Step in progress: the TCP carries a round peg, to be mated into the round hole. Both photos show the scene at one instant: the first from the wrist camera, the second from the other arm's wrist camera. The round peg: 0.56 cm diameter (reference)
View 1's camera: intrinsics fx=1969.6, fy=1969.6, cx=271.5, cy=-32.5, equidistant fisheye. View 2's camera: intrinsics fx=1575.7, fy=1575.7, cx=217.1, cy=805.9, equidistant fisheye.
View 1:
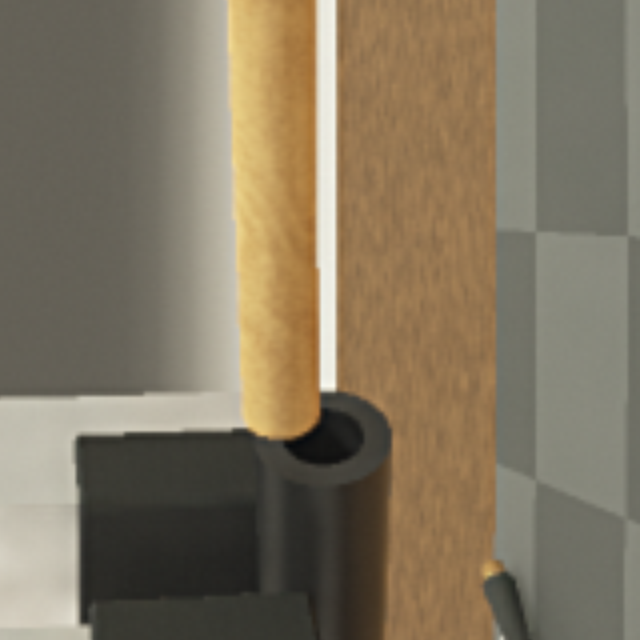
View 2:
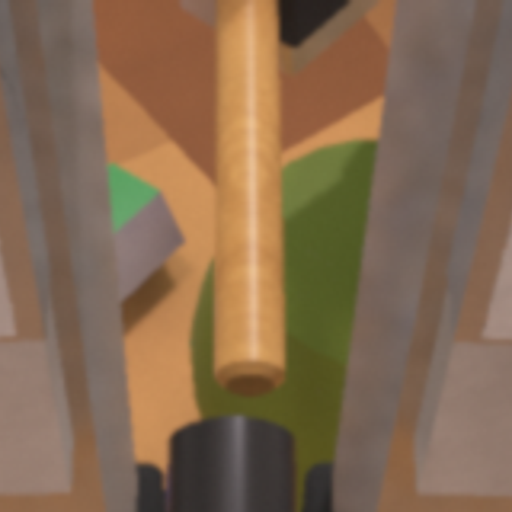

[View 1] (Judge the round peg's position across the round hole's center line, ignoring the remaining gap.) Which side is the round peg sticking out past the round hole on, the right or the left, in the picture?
left

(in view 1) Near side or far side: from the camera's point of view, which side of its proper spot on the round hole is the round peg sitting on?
Near side

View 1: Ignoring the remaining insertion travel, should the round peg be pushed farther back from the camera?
Yes.
